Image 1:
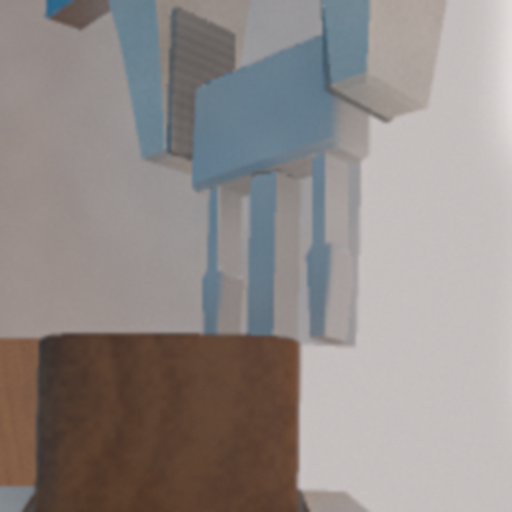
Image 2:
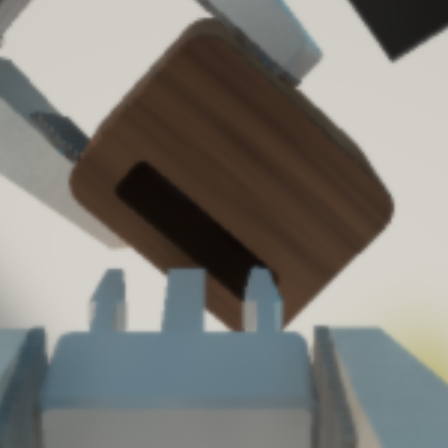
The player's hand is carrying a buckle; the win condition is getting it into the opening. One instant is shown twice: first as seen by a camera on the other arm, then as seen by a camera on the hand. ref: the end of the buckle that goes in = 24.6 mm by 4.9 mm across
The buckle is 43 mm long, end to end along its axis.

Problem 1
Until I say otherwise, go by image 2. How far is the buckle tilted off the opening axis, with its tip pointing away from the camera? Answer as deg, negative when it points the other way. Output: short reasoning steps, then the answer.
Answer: If it were straight, the buckle would be seen about 19° from end-on
It's seen about 20° from end-on
Its tail end leans 20 - 19 = 1° farther from the camera, so its tip points closer to the camera
Final answer: -1
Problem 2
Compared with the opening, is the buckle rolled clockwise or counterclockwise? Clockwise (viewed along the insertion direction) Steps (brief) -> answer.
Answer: Across its tip, its midline runs from [106, 285] to [268, 284]
Matched to the opening, that would run from [125, 233] to [246, 334]
So it's rolled about 42° counterclockwise
Final answer: Counterclockwise
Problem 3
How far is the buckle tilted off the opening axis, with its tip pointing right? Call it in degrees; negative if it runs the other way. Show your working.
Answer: Tip at [187, 284]
30 mm back along its center line: [180, 378]
If it were straight, that would be at [180, 374]
The difference has a component of 0.3 px right
At about 9.09 px/mm, that's 0.3 / 9.09 = 0.0 mm
Its tail end leans asin(0.0 / 30) = 0° that way
Final answer: 0
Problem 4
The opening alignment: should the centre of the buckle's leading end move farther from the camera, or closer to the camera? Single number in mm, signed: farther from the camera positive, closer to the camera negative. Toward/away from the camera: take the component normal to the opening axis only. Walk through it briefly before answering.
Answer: Image 2: tip at [187, 284], opening at [198, 235]
Image 1: tip at [271, 348], opening at [229, 361]
Let g be the gap along the axis, d the offset away from image 2's camera, and s the offset to the right in image 2
s ≈ -1.1 mm
In image 2 it looks 6.8 mm out along the axis: 0.28 g + 0.96 d + 0.01 s = 6.8
In image 1 it looks 2.0 mm out along the axis: 0.99 g - 0.1 d - 0.12 s = 2.0
Solving: g = 2.5 mm, d = 6.4 mm
Final answer: -6.4
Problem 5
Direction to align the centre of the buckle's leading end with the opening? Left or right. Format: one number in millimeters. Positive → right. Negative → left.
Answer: 1.1
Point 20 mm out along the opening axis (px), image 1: [232, 217]
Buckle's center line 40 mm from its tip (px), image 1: [277, 84]
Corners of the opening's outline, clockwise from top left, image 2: [141, 157], [284, 279], [252, 311], [110, 191]
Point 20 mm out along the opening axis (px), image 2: [195, 283]
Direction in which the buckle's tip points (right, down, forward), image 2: [-0.02, -0.51, 0.86]
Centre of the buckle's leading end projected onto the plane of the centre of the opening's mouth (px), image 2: [187, 278]
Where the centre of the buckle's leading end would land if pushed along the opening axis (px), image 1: [271, 366]
